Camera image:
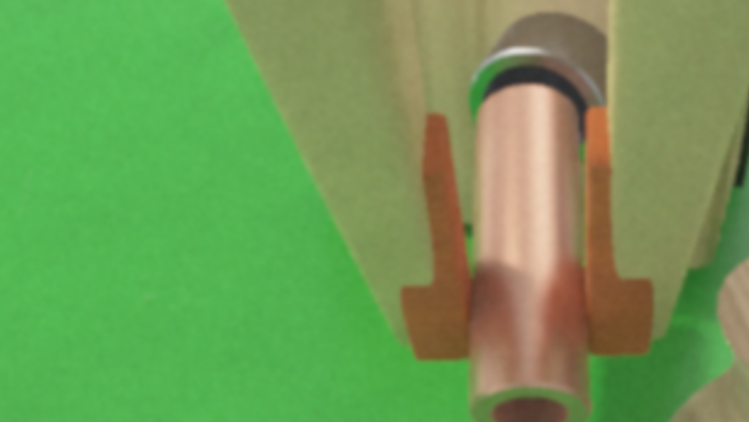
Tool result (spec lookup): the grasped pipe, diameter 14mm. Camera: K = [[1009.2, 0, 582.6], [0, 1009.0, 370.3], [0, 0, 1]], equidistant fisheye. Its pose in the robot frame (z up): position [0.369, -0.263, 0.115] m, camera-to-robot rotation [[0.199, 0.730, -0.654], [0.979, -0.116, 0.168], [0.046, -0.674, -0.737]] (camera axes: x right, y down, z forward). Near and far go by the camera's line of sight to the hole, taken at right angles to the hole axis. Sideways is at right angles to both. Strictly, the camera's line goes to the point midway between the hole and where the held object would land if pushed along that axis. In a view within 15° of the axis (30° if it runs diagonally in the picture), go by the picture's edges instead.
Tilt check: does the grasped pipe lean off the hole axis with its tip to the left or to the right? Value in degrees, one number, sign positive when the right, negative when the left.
-20.7
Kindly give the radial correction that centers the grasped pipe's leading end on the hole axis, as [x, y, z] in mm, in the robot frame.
[0.0, 0.0, -1.0]
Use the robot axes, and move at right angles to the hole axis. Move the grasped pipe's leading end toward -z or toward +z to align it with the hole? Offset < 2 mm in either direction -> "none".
none
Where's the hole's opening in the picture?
(535,113)
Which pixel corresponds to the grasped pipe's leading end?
(527,121)
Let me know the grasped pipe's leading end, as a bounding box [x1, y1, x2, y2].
[477, 85, 577, 154]
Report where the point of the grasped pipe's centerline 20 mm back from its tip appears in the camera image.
(528,235)
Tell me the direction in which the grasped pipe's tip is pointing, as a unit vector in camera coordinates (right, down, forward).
[-0.04, -0.87, 0.49]
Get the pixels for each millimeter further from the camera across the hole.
5.7
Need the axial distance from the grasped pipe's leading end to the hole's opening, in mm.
4
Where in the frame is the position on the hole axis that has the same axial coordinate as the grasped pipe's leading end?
(527,127)
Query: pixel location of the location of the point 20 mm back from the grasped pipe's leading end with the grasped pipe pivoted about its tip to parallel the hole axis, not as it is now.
(480,206)
